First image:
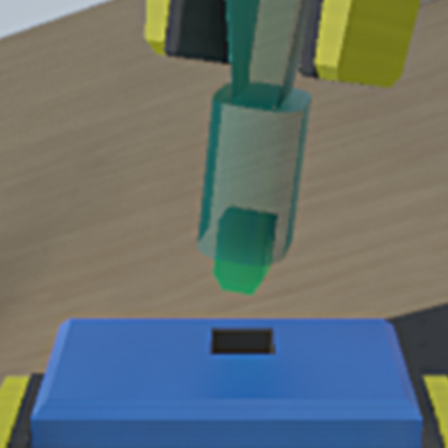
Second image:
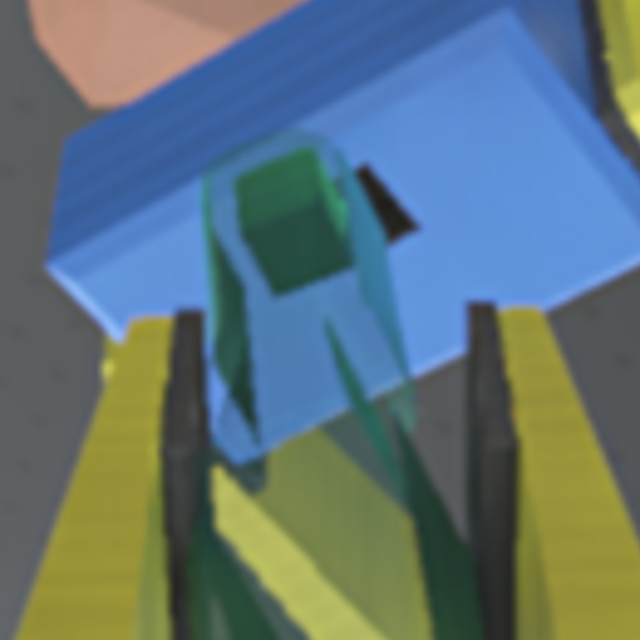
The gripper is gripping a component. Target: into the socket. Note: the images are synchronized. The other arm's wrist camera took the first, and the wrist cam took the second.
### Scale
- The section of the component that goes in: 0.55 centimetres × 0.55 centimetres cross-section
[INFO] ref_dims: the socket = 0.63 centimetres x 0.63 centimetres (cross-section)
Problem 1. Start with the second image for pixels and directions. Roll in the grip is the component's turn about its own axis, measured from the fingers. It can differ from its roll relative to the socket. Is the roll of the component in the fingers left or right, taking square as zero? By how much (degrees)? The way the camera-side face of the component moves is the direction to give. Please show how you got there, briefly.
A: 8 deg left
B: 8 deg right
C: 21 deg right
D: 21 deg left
Across its tip, its midline runs from (264, 186) to (313, 167)
Square in the fingers, that would run from (262, 178) to (315, 175)
So it's rolled about 21° left
Answer: D
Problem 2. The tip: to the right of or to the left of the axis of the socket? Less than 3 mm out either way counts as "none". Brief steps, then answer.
Tip at (288, 176), socket at (353, 218)
Gap along the axis ≈ 3.2 mm
Pushed straight in, it lands at (289, 147)
Its miss has a component of 64.4 px left
Scale that way ≈ 15.29 px/mm
Offset = 64.4 / 15.29 = 4.2 mm
Answer: Left
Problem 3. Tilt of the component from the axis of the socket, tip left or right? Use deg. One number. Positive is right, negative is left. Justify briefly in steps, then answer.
Tip at (288, 176)
30 mm back along its center line: (328, 484)
If it were straight, that would be at (280, 512)
The difference has a component of 48.4 px right
At about 18.74 px/mm, that's 48.4 / 18.74 = 2.6 mm
Its back end leans asin(2.6 / 30) = 5° that way, so its tip points left
Answer: -5
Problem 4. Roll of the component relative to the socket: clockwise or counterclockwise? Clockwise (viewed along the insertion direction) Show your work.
Across its tip, its midline runs from (264, 186) to (313, 167)
Matched to the socket, that would run from (267, 190) to (310, 163)
So it's rolled about 12° clockwise
Answer: Clockwise
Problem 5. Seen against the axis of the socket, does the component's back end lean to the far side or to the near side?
Near side
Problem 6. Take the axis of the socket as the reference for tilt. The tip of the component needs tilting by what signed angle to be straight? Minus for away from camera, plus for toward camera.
+4°
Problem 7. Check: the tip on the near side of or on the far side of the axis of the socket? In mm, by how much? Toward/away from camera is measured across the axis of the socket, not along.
Near side, 5.7 mm
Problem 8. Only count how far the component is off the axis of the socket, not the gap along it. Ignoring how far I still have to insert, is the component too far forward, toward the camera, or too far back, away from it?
It's too far forward.
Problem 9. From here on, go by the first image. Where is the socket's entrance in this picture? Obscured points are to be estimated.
(242, 340)
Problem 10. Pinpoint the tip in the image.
(240, 287)
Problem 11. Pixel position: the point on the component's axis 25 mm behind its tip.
(267, 60)
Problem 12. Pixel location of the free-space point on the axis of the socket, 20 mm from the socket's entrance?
(243, 155)
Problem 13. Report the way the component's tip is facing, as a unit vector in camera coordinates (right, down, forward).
[-0.11, 0.93, 0.36]
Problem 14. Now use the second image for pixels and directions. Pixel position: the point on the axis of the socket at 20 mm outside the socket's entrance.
(355, 424)
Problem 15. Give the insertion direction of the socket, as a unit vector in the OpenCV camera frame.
[0.00, -0.61, 0.80]
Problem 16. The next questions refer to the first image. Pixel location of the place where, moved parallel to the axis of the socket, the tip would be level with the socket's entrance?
(240, 314)
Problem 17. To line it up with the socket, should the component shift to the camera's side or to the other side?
the camera's side
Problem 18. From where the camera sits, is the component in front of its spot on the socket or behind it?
behind
